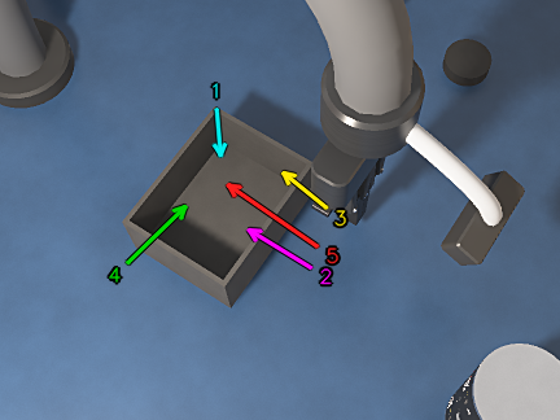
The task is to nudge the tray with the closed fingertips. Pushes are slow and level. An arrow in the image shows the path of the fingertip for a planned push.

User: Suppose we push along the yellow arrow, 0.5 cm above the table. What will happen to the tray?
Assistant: It slides, and turns counterclockwise by about 20° (seen from above).
